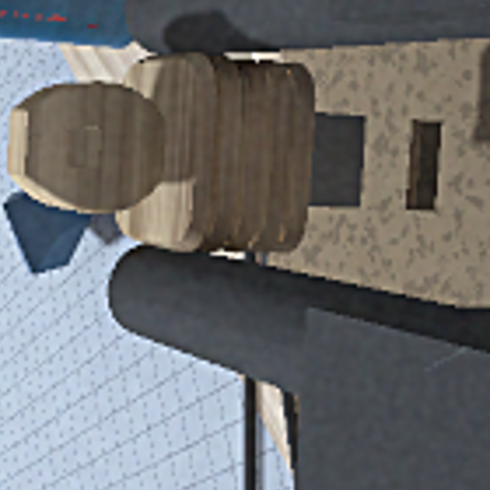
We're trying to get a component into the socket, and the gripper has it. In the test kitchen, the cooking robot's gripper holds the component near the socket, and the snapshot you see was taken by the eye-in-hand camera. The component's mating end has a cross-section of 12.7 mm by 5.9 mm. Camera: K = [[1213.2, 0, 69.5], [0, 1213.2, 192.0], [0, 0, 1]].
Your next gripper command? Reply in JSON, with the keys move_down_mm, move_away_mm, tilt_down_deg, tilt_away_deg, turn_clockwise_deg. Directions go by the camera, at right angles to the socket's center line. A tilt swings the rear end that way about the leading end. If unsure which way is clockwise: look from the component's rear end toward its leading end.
{"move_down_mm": 0.0, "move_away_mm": 0.0, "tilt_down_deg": 0, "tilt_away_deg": 0, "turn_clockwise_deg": 0}
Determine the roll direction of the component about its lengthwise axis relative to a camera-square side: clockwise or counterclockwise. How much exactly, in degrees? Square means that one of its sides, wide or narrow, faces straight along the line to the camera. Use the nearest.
1° clockwise
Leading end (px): (350, 161)
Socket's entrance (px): (423, 165)
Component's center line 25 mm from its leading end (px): (195, 152)
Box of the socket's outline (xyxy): [405, 119, 442, 212]
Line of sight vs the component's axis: 52°
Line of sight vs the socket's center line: 49°
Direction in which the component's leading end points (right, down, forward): [0.91, 0.03, 0.42]
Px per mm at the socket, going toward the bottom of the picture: 7.0
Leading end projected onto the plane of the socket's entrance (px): (423, 165)
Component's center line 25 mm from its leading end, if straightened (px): (195, 152)
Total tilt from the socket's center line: 0°
